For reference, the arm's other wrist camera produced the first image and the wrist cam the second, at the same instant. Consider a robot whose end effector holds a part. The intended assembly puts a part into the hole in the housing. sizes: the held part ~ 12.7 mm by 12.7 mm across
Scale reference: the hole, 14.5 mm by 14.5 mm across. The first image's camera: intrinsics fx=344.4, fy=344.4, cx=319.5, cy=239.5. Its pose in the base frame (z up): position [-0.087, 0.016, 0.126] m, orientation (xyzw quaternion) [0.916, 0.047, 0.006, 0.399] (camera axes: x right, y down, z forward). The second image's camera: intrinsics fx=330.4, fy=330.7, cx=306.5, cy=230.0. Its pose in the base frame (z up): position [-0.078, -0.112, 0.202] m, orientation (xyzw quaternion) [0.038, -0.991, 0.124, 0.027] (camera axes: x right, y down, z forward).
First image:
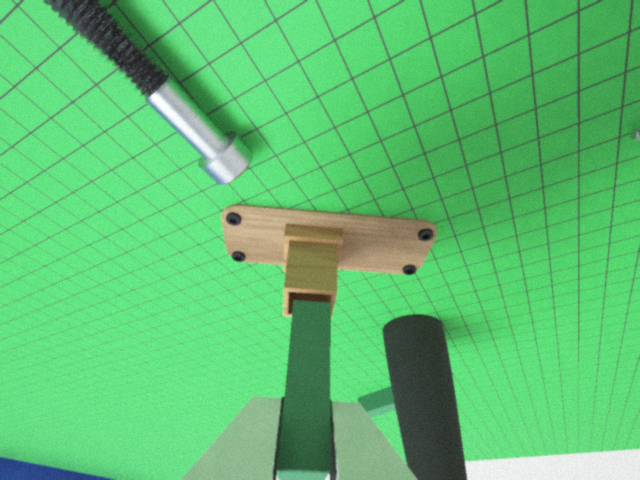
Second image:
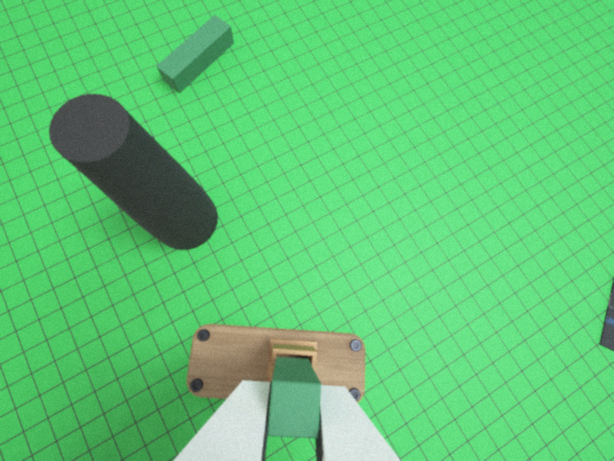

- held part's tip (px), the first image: (310, 310)
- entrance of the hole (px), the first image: (308, 305)
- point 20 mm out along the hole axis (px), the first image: (305, 360)
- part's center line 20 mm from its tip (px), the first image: (308, 366)
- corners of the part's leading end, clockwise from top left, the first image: (293, 299), (331, 302), (327, 321), (292, 318)
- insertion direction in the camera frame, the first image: [0.03, -0.73, 0.68]
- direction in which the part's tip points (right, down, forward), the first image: [0.03, -0.73, 0.68]
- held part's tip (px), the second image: (291, 374)
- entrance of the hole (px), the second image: (293, 374)
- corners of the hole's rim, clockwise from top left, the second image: (276, 353), (312, 355), (309, 394), (273, 392)
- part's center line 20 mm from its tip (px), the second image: (292, 385)
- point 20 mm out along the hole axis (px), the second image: (294, 384)
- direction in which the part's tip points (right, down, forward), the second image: [-0.07, 0.24, 0.97]
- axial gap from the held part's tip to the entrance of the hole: 2.2 mm
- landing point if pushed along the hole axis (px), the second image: (291, 373)
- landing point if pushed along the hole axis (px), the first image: (311, 305)

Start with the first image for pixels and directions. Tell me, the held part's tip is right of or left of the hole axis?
right
